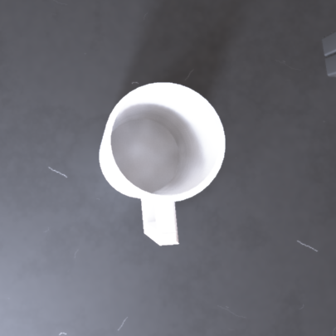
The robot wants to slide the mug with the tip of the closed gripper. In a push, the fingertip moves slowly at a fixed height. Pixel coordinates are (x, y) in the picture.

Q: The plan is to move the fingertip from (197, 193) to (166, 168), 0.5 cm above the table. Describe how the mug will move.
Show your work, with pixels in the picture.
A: In the picture, it goes mostly left.
The center of mass is at (149, 158). Projected to the push's height, it's at (142, 162).
The push's line passes above the center of mass.
Pushing left, above the center of mass, turns it counterclockwise.
Answer: It slides, and turns counterclockwise by about 10° (seen from above).
